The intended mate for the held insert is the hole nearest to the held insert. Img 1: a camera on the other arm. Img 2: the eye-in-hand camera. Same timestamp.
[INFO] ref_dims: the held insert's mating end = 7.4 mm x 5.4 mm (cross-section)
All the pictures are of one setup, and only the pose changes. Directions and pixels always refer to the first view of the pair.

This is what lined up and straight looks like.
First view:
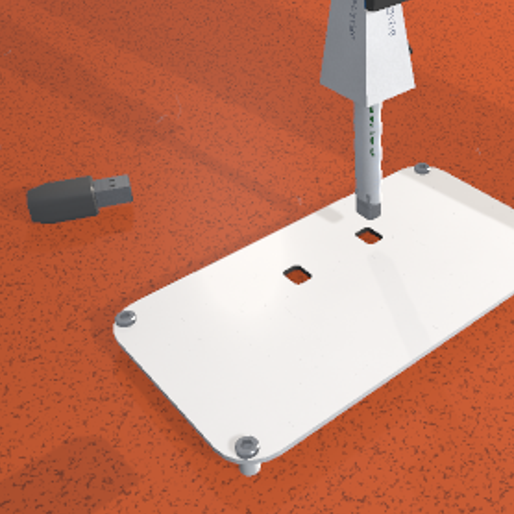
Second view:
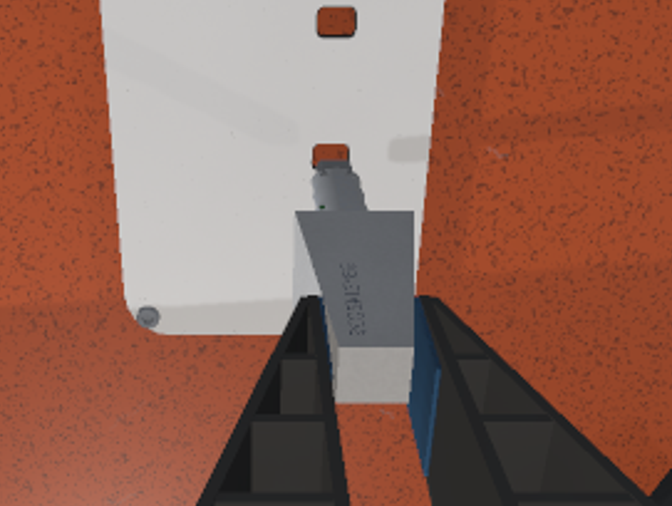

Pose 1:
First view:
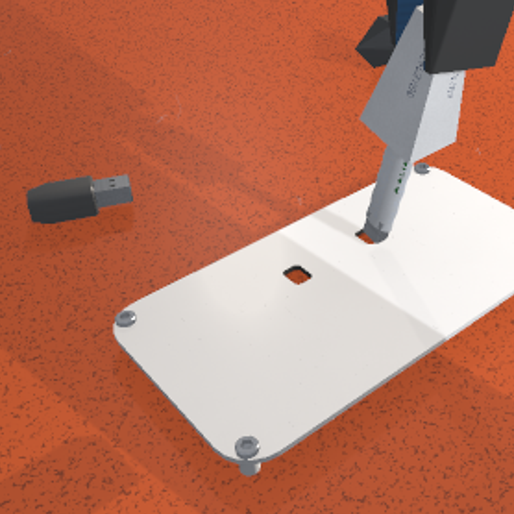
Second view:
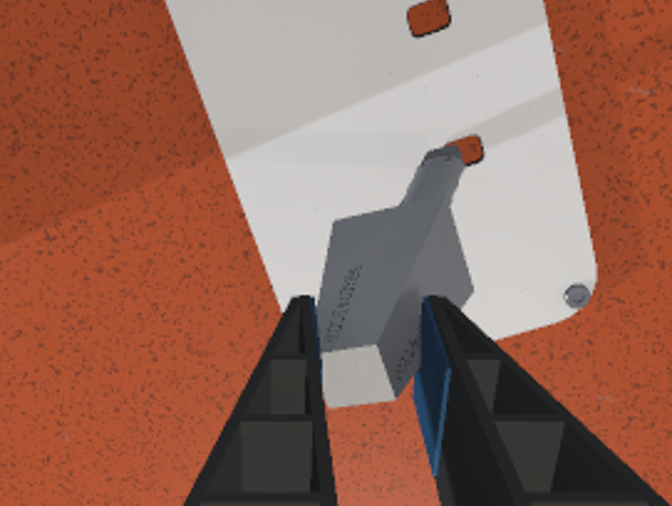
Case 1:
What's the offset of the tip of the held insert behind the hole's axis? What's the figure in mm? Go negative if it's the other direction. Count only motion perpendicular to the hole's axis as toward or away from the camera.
-3.9

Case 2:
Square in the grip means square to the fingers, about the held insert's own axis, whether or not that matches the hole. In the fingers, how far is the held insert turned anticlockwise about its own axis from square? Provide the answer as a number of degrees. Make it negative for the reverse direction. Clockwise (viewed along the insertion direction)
+21.8

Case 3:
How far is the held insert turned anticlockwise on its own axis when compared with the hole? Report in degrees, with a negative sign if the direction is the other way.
+0.9

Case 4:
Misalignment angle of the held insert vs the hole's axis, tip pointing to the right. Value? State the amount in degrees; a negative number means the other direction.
-11.9

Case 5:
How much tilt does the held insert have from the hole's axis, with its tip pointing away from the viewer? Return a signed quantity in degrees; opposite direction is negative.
+12.4

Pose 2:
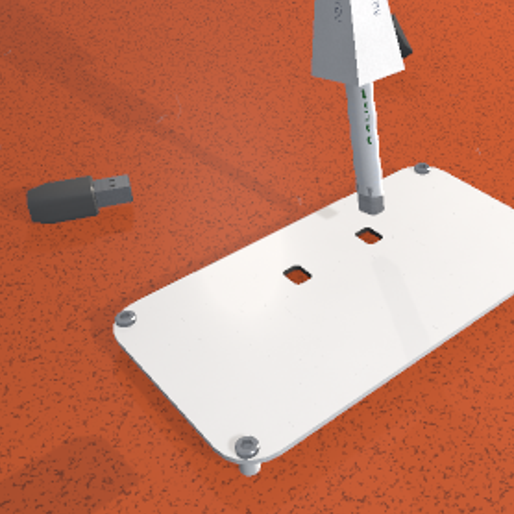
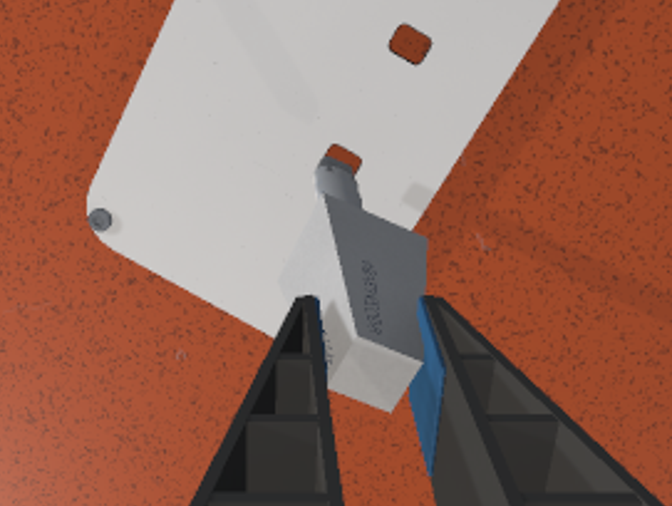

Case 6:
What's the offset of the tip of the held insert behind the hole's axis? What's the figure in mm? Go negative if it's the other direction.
-0.9

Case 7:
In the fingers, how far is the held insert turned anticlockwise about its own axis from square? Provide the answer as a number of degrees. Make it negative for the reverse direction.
-24.4

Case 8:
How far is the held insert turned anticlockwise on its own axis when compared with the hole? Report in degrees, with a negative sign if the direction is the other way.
+3.1

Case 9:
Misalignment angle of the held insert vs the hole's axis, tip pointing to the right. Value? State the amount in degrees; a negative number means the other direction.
+4.7

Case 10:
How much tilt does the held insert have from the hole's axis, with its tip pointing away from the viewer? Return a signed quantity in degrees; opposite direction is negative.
-9.1
